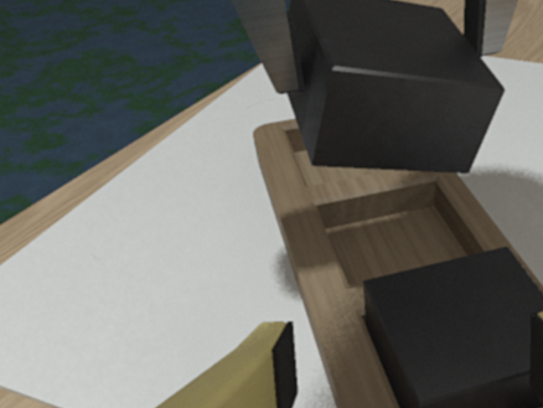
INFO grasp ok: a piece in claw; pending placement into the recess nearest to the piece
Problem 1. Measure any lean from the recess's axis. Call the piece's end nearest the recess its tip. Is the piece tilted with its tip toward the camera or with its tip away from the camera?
It's tilted 2° with its tip away from the camera.
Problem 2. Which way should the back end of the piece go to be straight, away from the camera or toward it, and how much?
Away from the camera, 2 degrees.
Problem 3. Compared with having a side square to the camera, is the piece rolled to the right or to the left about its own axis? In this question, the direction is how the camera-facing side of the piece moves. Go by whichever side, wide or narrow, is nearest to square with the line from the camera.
Right
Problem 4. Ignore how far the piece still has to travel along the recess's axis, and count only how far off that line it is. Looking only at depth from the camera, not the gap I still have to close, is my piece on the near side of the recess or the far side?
It's on the near side.
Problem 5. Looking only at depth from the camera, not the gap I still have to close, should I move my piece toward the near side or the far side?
Toward the far side.
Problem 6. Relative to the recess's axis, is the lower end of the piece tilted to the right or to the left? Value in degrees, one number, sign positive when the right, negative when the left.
-17
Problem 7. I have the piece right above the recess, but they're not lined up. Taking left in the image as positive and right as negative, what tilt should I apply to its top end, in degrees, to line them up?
17°
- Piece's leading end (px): (371, 123)
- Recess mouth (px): (396, 225)
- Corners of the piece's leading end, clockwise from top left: (282, 76), (415, 90), (465, 173), (313, 166)
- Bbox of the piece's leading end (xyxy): [282, 76, 465, 173]
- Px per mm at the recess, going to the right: 2.5
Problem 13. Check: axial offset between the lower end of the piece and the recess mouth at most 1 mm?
No
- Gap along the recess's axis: 4.9 cm
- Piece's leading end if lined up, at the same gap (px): (394, 109)
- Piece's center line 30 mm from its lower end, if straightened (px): (366, 29)
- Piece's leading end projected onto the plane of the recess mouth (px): (377, 241)
